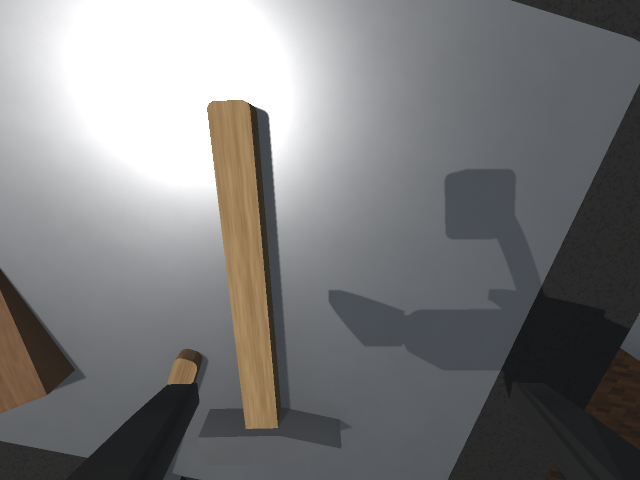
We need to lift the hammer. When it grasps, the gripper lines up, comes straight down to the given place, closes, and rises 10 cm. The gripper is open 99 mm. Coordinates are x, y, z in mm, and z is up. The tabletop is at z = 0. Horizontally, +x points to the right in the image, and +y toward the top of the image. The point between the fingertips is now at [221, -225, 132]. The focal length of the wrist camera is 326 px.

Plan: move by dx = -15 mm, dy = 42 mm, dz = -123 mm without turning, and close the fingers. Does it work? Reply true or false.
false

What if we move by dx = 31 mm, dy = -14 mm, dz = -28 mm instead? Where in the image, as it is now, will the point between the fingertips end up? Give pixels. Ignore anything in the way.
[422, 371]

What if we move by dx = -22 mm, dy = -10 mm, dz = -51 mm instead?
[297, 331]

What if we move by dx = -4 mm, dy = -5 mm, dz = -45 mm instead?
[335, 327]
